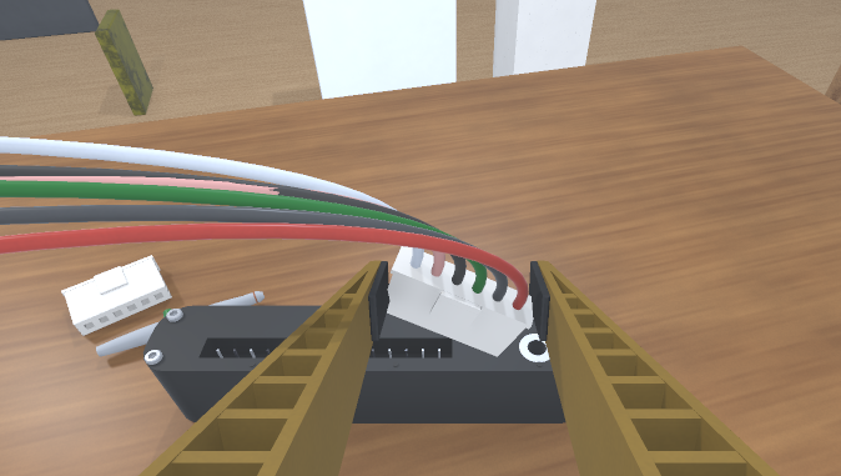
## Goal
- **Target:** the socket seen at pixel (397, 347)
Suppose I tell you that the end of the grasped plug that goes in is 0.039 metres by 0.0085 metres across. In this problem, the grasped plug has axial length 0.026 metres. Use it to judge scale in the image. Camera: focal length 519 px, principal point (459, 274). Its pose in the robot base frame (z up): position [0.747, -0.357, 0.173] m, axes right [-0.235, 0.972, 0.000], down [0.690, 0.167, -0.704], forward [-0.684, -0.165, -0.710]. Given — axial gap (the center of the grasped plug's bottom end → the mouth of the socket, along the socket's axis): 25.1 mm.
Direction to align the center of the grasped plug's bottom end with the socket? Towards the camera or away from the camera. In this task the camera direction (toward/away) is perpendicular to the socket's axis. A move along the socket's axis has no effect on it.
Away
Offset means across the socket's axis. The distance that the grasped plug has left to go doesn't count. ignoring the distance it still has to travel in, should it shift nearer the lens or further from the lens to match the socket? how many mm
further from the lens, 11.1 mm
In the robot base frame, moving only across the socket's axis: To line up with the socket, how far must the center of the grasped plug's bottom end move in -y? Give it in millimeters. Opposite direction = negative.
+18.7
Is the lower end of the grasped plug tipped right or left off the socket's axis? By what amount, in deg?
Left, 14°
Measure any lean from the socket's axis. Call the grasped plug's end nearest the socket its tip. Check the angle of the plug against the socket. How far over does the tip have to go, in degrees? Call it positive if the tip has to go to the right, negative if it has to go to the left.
+14°
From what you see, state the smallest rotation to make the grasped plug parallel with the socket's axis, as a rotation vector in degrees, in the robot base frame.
[19, -10, 0]
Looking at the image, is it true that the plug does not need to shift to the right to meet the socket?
Yes
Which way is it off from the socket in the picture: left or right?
Right
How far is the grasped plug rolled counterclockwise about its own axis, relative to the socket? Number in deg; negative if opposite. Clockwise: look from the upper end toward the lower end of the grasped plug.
-14
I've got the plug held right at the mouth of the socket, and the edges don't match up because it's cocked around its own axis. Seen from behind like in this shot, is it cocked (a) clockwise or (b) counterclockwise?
a
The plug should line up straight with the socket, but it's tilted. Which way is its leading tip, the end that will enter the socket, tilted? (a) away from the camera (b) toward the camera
a
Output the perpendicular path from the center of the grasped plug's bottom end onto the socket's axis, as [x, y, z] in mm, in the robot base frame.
[-4.8, -18.7, 0.0]
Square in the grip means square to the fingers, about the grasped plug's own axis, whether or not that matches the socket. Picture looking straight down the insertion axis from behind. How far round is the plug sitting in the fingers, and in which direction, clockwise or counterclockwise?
16° clockwise
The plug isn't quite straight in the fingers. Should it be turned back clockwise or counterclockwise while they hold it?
It should be turned back counterclockwise, 16 degrees.
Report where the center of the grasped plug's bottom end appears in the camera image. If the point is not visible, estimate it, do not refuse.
(443, 322)
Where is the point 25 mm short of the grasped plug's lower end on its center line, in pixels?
(466, 285)
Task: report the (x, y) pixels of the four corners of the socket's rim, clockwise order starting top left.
(344, 337), (452, 337), (452, 357), (340, 357)
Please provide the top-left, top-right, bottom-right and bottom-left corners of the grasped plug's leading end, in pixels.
(389, 288), (503, 333), (497, 357), (379, 310)
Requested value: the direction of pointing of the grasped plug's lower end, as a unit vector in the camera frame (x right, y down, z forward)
[-0.28, 0.48, 0.83]
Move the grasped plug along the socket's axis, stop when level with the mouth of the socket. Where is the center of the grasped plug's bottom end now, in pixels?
(444, 368)
